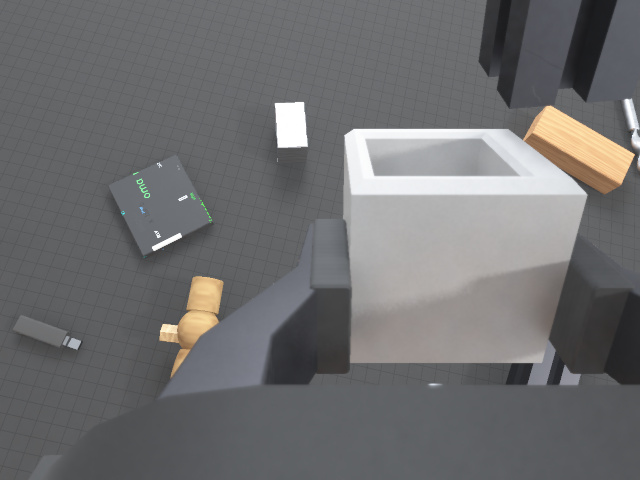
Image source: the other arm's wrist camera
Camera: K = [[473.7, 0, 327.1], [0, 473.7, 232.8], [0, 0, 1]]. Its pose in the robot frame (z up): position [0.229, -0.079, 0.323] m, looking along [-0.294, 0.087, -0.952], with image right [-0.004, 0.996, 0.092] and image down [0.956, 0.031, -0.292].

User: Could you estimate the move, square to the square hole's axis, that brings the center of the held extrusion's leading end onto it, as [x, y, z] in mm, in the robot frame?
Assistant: [18.3, -36.2, 15.3]

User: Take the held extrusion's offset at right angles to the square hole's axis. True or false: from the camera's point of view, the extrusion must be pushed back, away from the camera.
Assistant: False

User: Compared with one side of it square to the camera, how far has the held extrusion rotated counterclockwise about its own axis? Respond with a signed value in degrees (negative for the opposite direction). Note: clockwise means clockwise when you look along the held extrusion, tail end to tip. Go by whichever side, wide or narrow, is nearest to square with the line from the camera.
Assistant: 25.3

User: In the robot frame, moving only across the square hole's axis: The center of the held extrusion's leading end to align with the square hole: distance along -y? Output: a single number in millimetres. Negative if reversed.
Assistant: 36.2

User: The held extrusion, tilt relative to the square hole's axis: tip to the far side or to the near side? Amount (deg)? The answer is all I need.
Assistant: far side, 15.3°

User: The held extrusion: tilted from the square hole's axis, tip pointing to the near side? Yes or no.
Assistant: no
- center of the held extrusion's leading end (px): [548, 78]
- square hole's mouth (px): [435, 151]
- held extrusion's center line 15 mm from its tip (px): [561, 21]
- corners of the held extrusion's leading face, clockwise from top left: [478, 61], [580, 53], [631, 99], [509, 108]
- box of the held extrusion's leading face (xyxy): [478, 53, 631, 108]
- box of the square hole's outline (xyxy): [364, 133, 526, 174]
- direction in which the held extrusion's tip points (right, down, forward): [0.08, 0.74, 0.67]
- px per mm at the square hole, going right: 4.3
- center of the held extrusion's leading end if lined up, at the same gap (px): [441, 98]
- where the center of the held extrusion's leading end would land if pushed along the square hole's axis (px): [538, 123]
